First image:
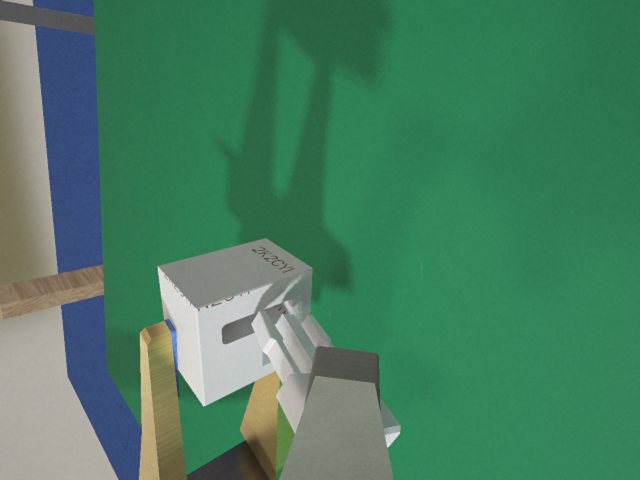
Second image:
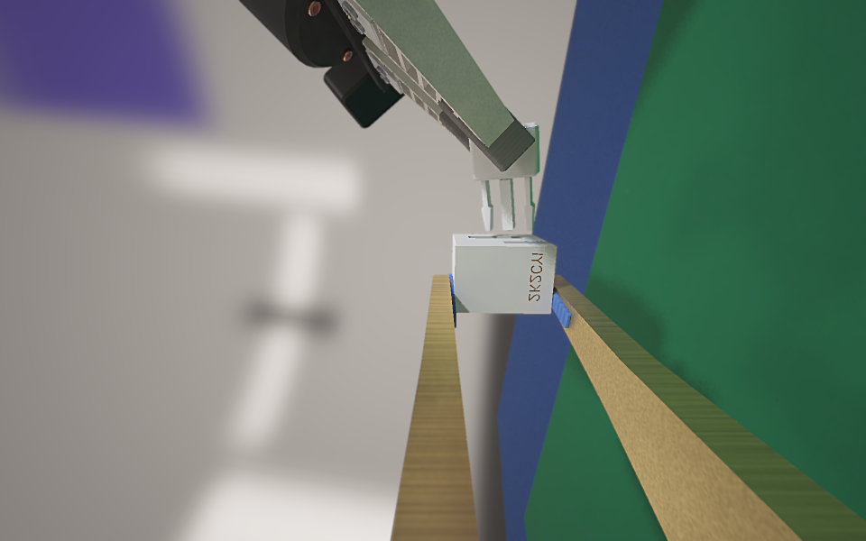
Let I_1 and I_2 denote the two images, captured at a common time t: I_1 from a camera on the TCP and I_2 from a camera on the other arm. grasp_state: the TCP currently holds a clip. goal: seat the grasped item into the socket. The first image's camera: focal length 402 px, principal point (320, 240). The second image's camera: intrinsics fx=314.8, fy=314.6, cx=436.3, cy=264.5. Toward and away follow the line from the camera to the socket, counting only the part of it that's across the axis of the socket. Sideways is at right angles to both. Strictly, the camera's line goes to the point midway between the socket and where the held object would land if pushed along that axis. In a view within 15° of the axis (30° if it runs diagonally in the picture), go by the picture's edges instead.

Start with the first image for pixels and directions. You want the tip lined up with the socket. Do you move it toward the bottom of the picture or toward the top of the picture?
Down
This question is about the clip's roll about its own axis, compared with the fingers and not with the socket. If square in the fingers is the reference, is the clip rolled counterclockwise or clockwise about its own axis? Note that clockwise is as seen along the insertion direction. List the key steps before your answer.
Across its tip, its midline runs from (279, 326) to (287, 312)
Square in the fingers, that would run from (282, 326) to (284, 313)
So it's rolled about 24° clockwise
=> Clockwise
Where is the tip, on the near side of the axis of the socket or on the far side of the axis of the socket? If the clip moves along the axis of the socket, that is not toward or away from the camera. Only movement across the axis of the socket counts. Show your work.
The first image: tip at (283, 319), socket at (259, 321)
The second image: tip at (509, 229), socket at (495, 237)
Let g be the gap along the axis, d the offset away from the first image's camera, and s the offset downward in the first image
s ≈ -4.7 mm
In the first image it looks 4.7 mm out along the axis: 0.72 g + 0.69 d + 0.02 s = 4.7
In the second image it looks 3.6 mm out along the axis: 0.99 g - 0.09 d - 0.1 s = 3.6
Solving: g = 3.5 mm, d = 3.3 mm
=> Far side
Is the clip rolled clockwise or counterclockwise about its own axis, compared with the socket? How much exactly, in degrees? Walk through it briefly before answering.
Across its tip, its midline runs from (279, 326) to (287, 312)
Matched to the socket, that would run from (282, 326) to (284, 313)
So it's rolled about 24° clockwise
=> 24° clockwise
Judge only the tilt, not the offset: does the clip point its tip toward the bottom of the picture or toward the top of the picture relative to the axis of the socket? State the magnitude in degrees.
14° up
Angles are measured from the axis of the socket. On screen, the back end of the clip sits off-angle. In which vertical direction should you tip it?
Up
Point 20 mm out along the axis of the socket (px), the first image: (302, 361)
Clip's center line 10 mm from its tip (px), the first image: (299, 345)
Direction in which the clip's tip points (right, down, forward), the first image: [-0.48, -0.56, 0.68]
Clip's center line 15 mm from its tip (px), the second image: (506, 193)
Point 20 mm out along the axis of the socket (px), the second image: (497, 188)
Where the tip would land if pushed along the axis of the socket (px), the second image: (508, 237)
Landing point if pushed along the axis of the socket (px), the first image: (276, 313)
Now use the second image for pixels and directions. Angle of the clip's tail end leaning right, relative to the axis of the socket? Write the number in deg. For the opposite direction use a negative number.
-7
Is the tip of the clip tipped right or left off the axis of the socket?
Right
